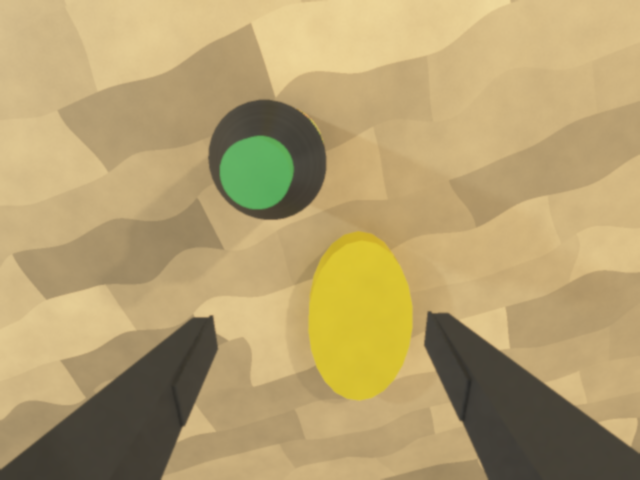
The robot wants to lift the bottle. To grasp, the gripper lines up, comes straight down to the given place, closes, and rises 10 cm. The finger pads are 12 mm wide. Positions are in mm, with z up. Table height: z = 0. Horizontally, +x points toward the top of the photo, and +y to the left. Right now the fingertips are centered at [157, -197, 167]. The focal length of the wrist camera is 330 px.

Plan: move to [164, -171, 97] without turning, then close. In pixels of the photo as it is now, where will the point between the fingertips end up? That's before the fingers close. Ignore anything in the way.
[266, 232]

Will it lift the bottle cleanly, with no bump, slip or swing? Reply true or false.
false
